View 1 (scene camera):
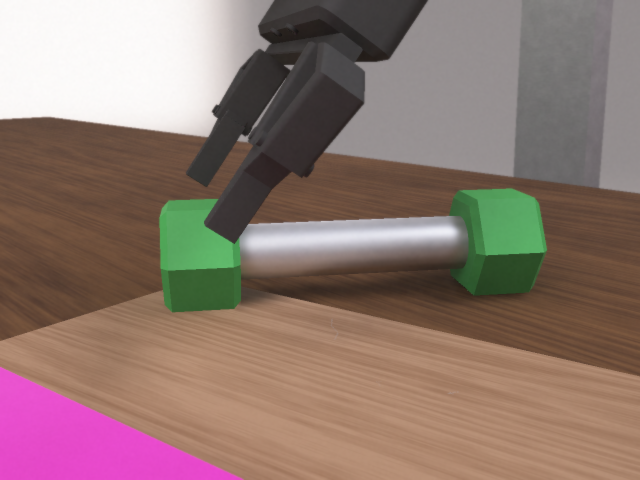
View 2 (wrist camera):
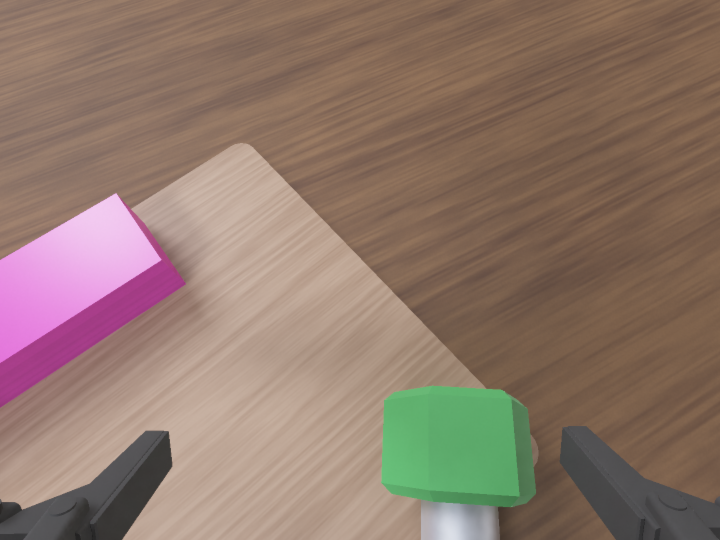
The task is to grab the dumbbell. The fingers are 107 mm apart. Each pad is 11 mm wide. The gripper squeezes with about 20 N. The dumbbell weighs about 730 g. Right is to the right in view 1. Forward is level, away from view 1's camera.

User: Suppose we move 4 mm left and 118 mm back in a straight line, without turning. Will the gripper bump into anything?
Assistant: No.
